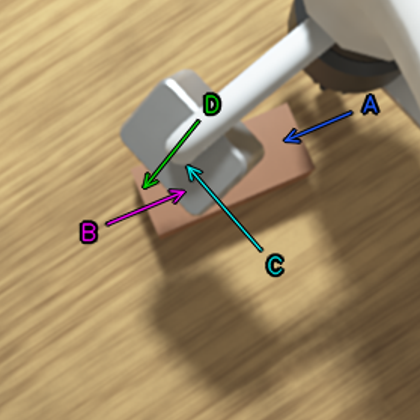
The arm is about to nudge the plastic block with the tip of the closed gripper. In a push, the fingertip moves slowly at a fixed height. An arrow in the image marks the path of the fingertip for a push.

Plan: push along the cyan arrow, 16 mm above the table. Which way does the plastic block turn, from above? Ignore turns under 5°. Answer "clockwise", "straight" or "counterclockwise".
clockwise
